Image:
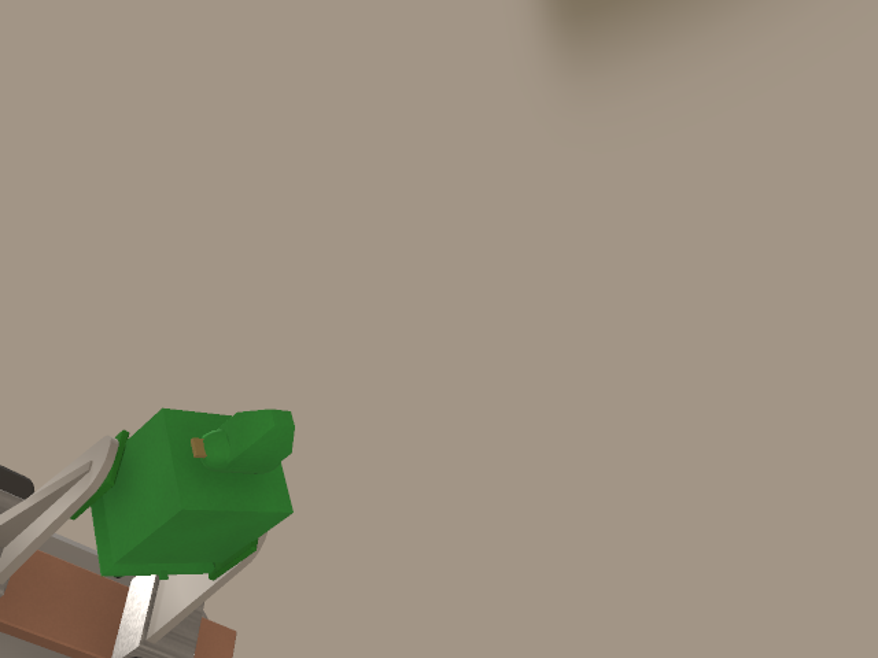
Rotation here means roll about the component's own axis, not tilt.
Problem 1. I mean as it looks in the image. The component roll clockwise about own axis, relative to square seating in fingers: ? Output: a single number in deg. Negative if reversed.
-24

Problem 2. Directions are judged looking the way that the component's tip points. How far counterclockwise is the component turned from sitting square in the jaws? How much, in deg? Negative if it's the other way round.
-24

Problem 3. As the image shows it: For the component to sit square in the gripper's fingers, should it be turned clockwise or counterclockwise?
Clockwise

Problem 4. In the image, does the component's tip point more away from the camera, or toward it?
Toward
